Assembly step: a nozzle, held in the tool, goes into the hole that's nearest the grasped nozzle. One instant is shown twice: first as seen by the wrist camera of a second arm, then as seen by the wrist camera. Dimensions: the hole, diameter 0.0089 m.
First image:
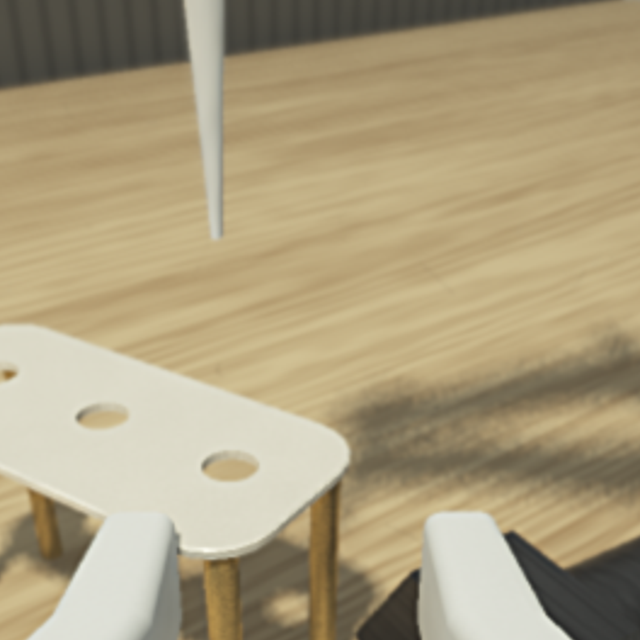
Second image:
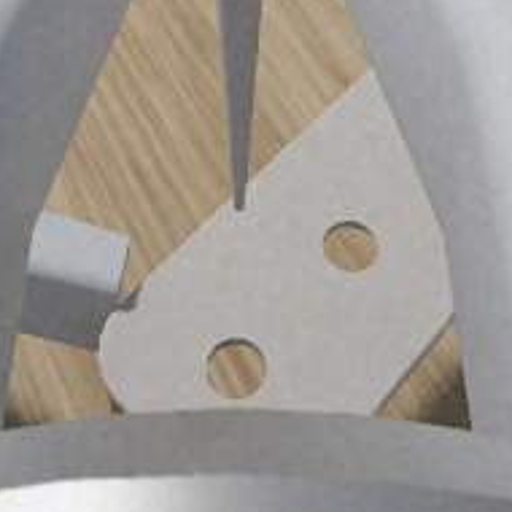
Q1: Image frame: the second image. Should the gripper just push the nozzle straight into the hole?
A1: Yes. It's lined up and straight, so slide it straight in.
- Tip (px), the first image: [216, 237]
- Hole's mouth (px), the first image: [230, 465]
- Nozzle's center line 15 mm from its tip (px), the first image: [210, 115]
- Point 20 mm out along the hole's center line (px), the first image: [224, 345]
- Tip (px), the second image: [239, 206]
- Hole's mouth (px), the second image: [236, 367]
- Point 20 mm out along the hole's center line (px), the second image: [236, 280]
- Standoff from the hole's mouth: 35.2 mm
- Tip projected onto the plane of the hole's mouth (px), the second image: [239, 366]
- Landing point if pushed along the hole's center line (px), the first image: [228, 464]
